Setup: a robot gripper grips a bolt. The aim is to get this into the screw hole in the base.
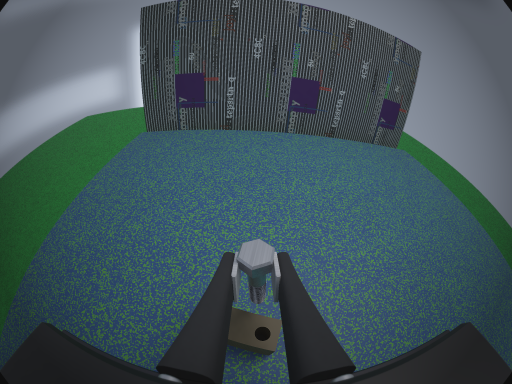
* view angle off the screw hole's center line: 13°
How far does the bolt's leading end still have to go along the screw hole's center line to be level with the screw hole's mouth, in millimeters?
Unclear from nearly end-on: about 7 to 21 mm. A look from the side would settle it.
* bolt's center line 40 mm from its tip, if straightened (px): (264, 264)
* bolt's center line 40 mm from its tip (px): (256, 262)
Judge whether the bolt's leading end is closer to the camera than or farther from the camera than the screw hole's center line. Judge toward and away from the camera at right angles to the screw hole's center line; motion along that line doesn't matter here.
farther
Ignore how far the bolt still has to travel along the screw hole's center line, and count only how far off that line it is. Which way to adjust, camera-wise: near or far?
Near.
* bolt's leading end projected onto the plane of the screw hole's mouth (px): (255, 305)
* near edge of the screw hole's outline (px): (260, 340)
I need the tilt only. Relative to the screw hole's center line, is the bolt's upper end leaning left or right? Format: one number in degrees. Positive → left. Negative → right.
6
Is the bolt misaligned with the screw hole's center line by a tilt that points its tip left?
no
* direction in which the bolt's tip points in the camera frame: [0.02, 0.82, 0.57]
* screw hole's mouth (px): (262, 333)
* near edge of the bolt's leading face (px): (255, 303)
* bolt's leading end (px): (257, 297)
